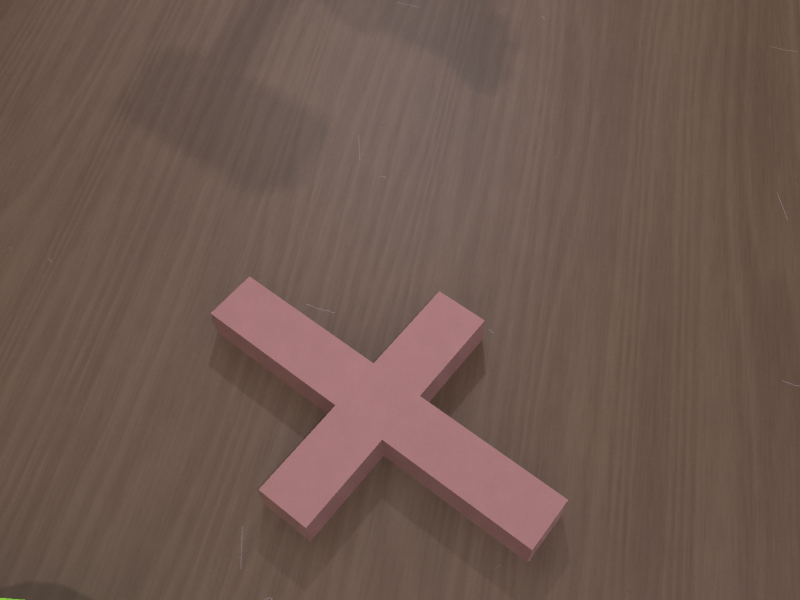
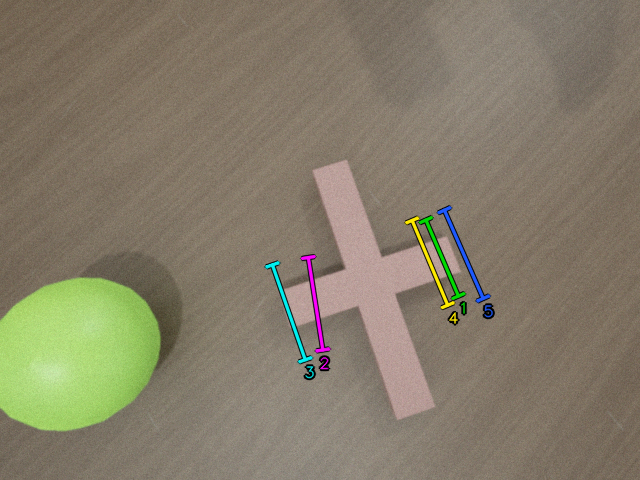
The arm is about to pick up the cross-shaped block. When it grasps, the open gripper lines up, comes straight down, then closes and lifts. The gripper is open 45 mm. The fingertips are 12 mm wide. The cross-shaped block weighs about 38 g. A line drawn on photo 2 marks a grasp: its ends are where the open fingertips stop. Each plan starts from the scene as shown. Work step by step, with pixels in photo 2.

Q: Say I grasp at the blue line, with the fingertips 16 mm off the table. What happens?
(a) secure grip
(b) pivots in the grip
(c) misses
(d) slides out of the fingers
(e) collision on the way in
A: Open fingertips: (444, 210) and (483, 298)
Way in: clear.
Between the pads: nothing. They close 4 mm short of it.
Answer: c

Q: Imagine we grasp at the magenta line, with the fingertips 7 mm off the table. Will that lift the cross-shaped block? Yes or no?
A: Open fingertips: (308, 257) and (322, 349)
Way in: clear.
The fingers overlap it by 5 mm from their tips.
Width at the pads: 19 mm
Once gripped, the pads press on it about 5° from head-on.
Weight: about 38 g
Center of mass: (368, 282), 28 mm horizontally from the middle of where it's gripped
The pads can hold that.
Answer: Yes

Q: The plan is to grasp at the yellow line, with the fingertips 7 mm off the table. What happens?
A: Open fingertips: (412, 220) and (447, 305)
Way in: clear.
The fingers overlap it by 5 mm from their tips.
Width at the pads: 18 mm
Once gripped, the pads press on it head-on.
Weight: about 38 g
Center of mass: (368, 282), 31 mm horizontally from the middle of where it's gripped
The pads can hold that.
Answer: It's held firmly, and lifts cleanly.
